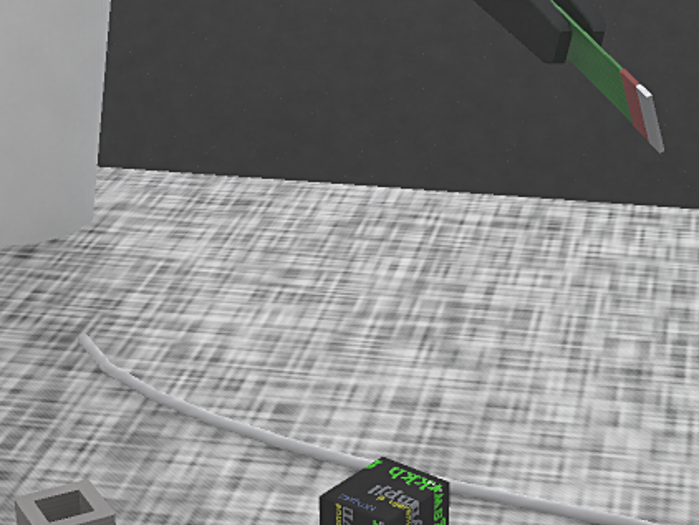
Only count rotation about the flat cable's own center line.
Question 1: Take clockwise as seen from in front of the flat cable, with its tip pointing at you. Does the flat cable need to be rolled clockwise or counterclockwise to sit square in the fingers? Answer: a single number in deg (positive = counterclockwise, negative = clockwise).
-26

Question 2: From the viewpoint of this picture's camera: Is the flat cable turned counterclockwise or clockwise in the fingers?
Counterclockwise
